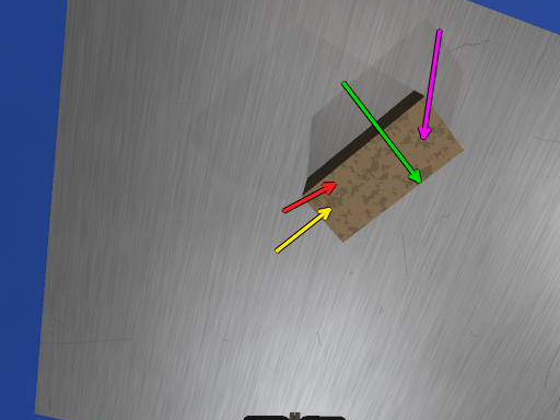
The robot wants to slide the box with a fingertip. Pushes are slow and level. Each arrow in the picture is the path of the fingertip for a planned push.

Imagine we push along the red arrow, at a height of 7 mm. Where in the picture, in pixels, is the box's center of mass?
(378, 165)

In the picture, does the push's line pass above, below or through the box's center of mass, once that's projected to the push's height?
Through it

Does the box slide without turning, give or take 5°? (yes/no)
yes
